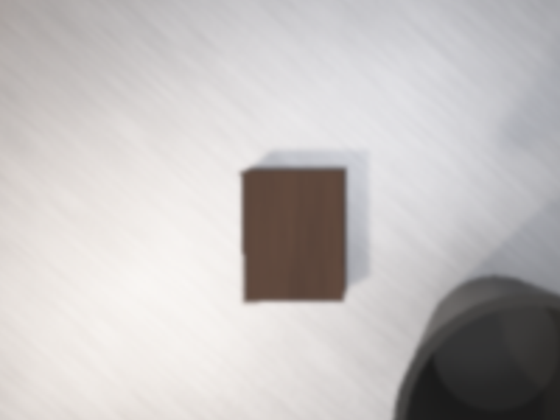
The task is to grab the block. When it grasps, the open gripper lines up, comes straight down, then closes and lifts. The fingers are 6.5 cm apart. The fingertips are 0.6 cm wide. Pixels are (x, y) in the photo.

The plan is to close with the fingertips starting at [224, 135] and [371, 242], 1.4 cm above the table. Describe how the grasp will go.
It slips out as the fingers close.
